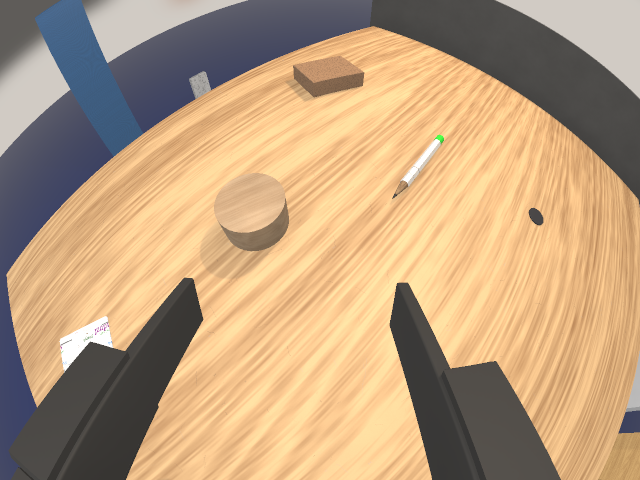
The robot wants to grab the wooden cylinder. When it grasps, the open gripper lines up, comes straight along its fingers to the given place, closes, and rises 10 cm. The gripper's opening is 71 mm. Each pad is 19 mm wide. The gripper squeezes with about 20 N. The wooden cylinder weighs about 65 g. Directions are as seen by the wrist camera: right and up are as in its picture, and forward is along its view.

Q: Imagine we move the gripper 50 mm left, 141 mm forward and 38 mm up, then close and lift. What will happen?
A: It's held firmly, and lifts cleanly.

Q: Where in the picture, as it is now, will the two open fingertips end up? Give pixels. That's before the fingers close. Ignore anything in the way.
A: (214, 222) and (291, 222)
